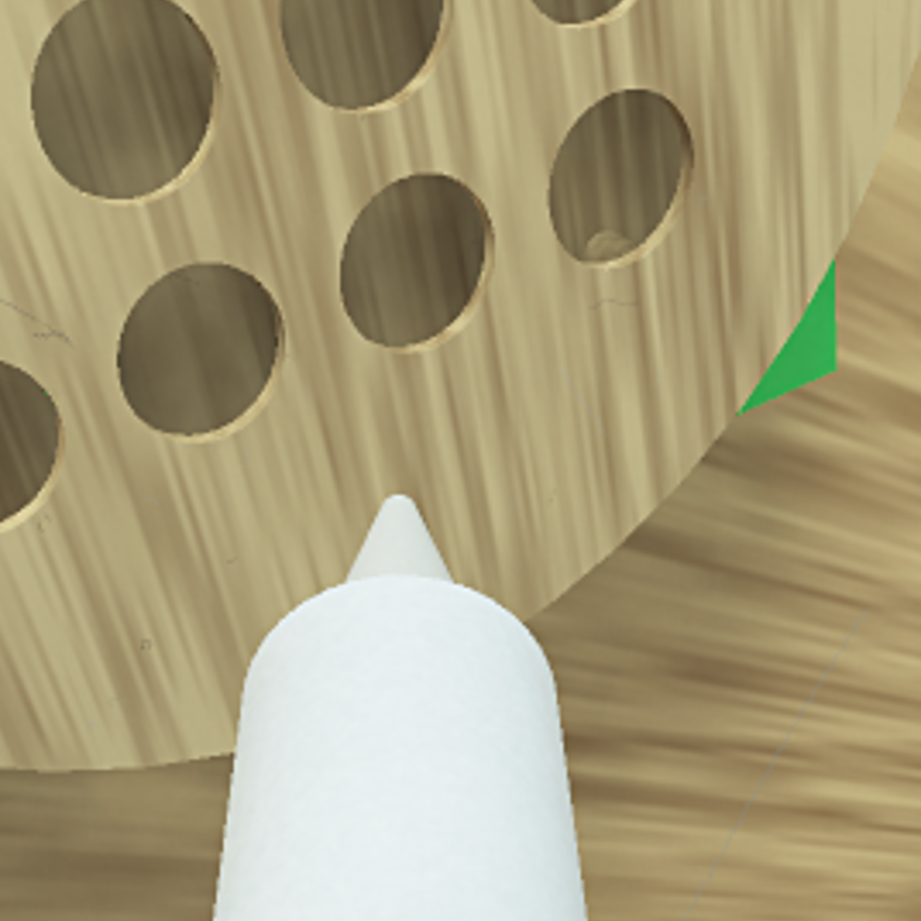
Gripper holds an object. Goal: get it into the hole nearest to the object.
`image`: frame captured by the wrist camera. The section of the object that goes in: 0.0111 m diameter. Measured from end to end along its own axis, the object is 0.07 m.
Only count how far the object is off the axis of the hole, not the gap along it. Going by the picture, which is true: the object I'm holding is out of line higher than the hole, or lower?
higher
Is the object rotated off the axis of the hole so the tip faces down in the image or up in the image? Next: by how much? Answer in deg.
up, 3°
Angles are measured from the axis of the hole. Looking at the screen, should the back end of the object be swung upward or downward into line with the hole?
upward
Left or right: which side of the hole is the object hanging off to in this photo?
left
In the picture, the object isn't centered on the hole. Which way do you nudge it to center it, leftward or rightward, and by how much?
Rightward, 2.0 mm
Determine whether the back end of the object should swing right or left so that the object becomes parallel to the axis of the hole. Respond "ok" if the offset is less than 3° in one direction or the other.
right
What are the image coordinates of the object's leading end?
(398, 511)
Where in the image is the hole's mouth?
(203, 355)
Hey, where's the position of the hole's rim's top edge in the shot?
(197, 263)
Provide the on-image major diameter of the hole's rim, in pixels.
184 px
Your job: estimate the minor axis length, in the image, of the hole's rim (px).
164 px
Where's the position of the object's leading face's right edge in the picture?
(416, 511)
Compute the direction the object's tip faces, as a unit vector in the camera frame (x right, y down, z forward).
[0.01, -0.63, 0.77]
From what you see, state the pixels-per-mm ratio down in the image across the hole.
12.1
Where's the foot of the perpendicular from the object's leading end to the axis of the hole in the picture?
(425, 545)
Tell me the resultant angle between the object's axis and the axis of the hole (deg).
26°
